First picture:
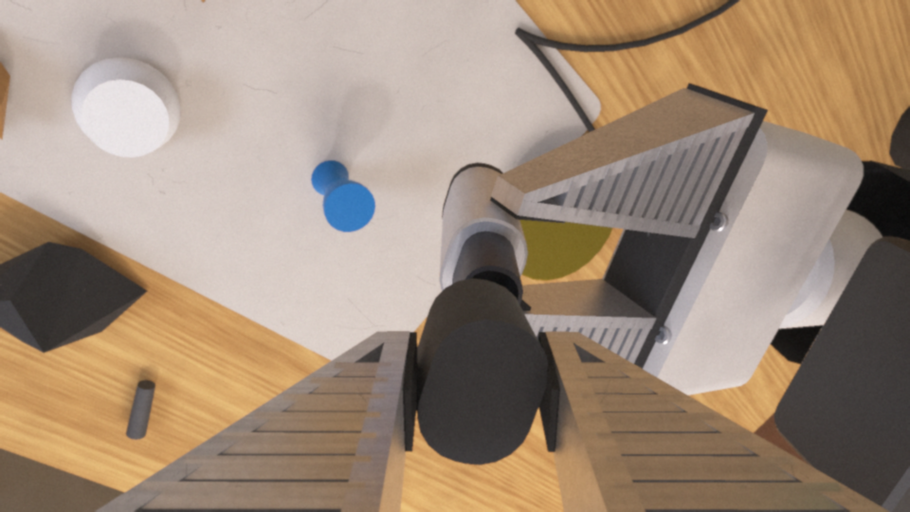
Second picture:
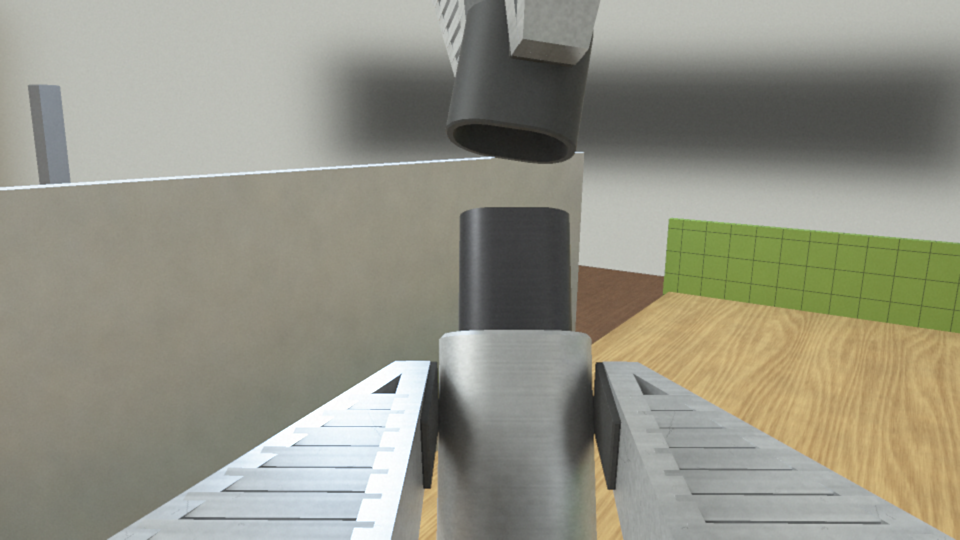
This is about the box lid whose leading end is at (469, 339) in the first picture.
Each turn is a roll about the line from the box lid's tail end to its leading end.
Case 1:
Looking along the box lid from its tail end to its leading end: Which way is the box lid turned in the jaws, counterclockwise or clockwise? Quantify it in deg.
clockwise, 17°
